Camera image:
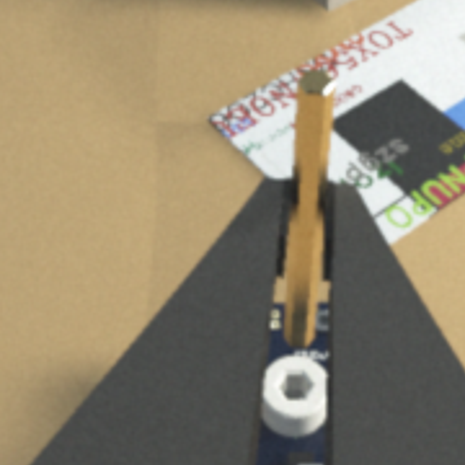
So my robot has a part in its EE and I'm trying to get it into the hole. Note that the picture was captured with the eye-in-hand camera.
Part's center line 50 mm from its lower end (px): (313, 130)
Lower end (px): (298, 337)
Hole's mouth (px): (294, 385)
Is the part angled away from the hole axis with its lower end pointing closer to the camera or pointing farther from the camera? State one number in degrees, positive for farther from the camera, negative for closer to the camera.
2
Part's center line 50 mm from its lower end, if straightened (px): (309, 119)
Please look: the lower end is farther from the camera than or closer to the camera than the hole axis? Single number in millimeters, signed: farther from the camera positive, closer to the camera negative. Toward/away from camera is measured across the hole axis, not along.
0.2
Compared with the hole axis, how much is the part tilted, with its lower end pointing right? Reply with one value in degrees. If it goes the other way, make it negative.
-1
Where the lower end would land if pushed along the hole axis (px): (296, 384)
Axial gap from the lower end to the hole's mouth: 14.1 mm
